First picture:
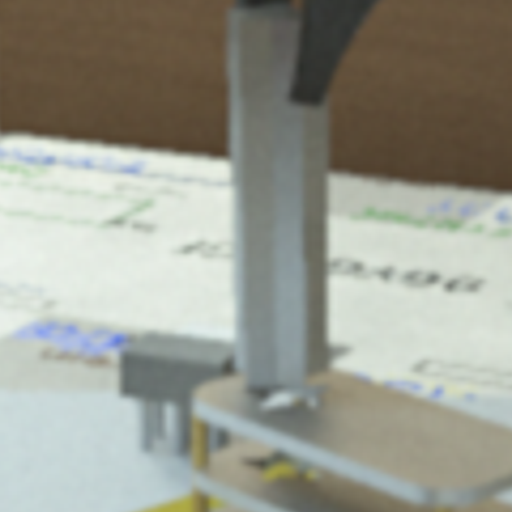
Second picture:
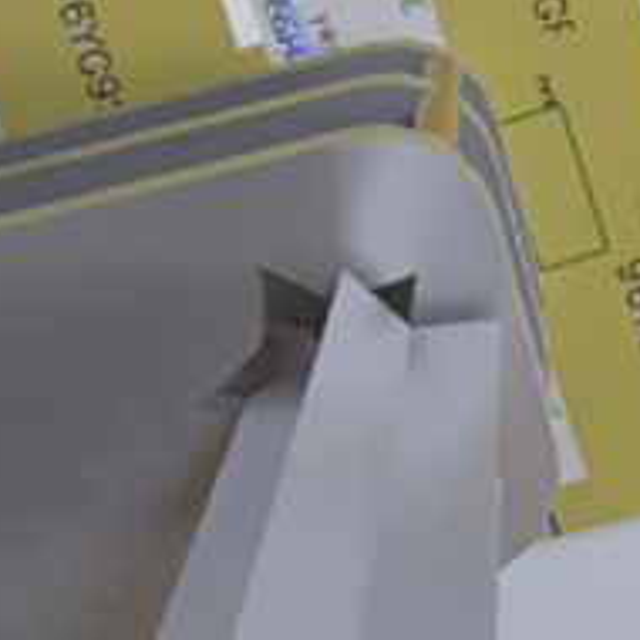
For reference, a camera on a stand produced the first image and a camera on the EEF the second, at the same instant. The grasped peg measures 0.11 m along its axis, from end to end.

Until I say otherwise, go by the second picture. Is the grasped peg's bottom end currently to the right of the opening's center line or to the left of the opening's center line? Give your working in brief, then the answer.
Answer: Tip at (387, 399), opening at (330, 375)
Gap along the axis ≈ 3.5 mm
Pushed straight in, it lands at (389, 384)
Its miss has a component of 59.4 px right
Scale that way ≈ 9.14 px/mm
Offset = 59.4 / 9.14 = 6.5 mm
Answer: Right

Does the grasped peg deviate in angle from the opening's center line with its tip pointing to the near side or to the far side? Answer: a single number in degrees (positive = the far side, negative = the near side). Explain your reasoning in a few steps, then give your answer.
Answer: If it were straight, the grasped peg would be seen about 25° from end-on
It's seen about 24° from end-on
Its tail end leans 25 - 24 = 1° to the near side, so its tip points to the far side
Answer: 1

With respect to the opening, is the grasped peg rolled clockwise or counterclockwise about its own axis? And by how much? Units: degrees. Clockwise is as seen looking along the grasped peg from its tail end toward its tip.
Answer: 15 degrees clockwise

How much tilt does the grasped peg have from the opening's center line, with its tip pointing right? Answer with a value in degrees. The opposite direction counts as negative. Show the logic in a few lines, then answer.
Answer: Tip at (387, 399)
30 mm back along its center line: (361, 539)
If it were straight, that would be at (367, 550)
The difference has a component of 7.1 px left
At about 11.2 px/mm, that's 7.1 / 11.2 = 0.6 mm
Its tail end leans asin(0.6 / 30) = 1° that way, so its tip points right
Answer: 1
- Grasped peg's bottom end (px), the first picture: (280, 374)
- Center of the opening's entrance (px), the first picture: (287, 393)
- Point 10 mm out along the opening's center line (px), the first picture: (287, 360)
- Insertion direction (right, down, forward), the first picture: [0.00, 0.97, 0.24]
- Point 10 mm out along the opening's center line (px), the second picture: (321, 417)
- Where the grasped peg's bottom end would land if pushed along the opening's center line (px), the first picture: (280, 386)
